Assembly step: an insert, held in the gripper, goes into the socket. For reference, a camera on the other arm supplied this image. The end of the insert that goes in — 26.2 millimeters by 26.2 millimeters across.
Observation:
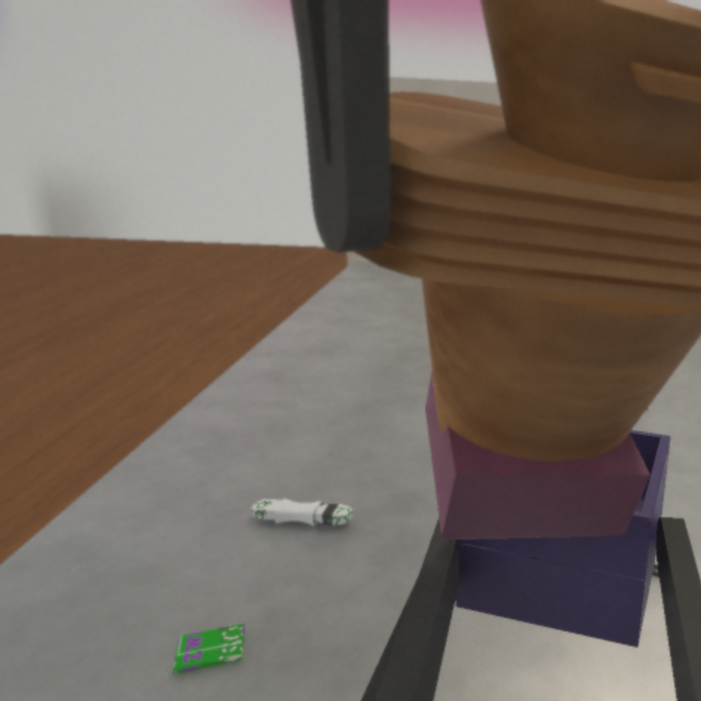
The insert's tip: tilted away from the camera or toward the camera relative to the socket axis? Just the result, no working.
Away
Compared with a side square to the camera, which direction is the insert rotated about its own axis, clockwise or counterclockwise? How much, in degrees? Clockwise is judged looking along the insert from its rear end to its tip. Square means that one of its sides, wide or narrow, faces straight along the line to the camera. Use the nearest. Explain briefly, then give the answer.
Across its tip, its midline runs from (435, 472) to (593, 473)
Square to the camera, that would run from (438, 450) to (596, 495)
So it's rolled about 22° counterclockwise
=> Counterclockwise, 22 deg
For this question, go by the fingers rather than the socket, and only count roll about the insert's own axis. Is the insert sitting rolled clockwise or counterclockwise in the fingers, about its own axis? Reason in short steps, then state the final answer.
Across its tip, its midline runs from (435, 472) to (593, 473)
Square in the fingers, that would run from (444, 495) to (580, 454)
So it's rolled about 21° clockwise
=> Clockwise
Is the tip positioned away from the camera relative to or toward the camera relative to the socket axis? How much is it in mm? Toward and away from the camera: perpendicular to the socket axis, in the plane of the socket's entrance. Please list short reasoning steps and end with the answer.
Tip at (517, 473), socket at (573, 457)
Gap along the axis ≈ 5.1 mm
Pushed straight in, it lands at (516, 502)
Its miss has a component of 48.2 px toward the camera
Scale that way ≈ 2.96 px/mm
Offset = 48.2 / 2.96 = 16.3 mm
=> Toward, 16.3 mm
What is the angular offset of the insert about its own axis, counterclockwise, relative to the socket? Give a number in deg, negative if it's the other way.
30
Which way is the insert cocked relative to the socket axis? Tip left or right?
Left
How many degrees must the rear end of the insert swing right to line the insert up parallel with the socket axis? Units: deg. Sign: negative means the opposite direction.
-11
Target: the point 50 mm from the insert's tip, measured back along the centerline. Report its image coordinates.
(608, 155)
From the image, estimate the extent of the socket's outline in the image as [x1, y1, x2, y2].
[470, 416, 660, 511]
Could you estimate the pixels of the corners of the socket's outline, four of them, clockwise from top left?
(521, 416), (660, 437), (641, 511), (470, 481)
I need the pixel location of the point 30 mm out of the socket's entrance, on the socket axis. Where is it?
(584, 292)
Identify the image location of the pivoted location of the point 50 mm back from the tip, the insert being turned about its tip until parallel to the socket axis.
(530, 128)
